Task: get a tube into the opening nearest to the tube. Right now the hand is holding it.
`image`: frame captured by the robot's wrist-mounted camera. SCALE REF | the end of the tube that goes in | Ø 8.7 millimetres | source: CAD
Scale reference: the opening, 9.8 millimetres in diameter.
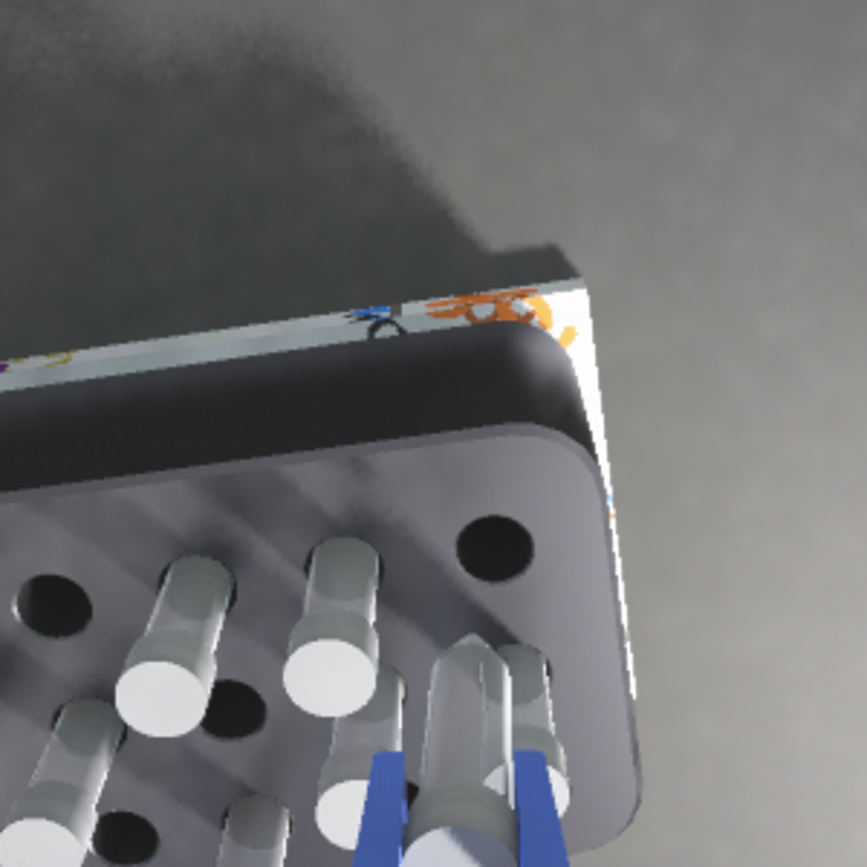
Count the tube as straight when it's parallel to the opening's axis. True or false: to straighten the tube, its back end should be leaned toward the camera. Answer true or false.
false

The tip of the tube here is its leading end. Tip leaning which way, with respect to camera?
Away from the camera.

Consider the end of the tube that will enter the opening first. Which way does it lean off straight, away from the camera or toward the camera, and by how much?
Away from the camera, 6.0°

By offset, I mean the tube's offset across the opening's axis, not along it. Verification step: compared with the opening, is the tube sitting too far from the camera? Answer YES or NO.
YES

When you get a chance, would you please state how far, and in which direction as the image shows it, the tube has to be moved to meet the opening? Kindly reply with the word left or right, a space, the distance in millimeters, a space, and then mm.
right 3 mm

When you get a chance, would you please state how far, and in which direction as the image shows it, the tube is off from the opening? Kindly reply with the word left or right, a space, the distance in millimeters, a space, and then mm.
left 3 mm

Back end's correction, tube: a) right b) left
a

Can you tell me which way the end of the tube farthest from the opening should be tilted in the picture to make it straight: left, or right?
Right
